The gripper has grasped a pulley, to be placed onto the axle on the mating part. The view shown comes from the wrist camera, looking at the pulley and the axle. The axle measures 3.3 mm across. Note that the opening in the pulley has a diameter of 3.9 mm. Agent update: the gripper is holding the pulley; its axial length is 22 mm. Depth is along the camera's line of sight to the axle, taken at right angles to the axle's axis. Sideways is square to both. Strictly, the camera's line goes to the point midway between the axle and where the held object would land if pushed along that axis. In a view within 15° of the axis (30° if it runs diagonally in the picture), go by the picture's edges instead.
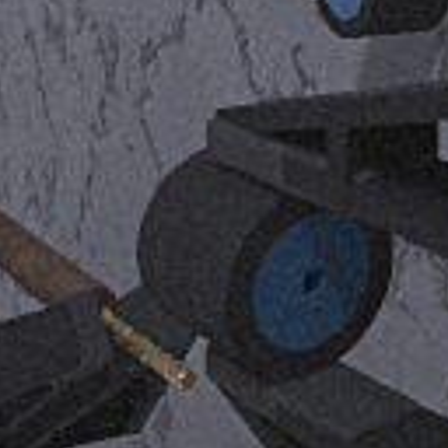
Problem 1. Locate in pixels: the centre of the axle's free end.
(187, 381)
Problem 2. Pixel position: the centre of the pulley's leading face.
(218, 232)
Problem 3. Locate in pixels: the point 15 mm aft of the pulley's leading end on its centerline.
(282, 266)
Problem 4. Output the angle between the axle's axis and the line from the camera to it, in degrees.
36
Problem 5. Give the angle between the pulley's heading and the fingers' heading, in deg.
0
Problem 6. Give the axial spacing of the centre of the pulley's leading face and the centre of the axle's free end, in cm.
0.35
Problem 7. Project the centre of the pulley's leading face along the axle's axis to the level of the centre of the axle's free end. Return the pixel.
(206, 227)
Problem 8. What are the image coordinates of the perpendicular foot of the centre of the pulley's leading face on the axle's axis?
(199, 389)
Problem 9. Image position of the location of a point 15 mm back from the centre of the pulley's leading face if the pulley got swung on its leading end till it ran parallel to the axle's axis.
(275, 259)
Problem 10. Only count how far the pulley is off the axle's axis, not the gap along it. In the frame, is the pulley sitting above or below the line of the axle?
Above
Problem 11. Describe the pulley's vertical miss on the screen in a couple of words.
Too far up
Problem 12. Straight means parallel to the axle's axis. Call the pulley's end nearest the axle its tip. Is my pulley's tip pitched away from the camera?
No.
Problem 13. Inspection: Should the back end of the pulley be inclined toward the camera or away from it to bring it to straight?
The back end should be inclined 6° toward the camera.
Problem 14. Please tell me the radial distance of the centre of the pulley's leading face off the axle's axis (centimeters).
2.43
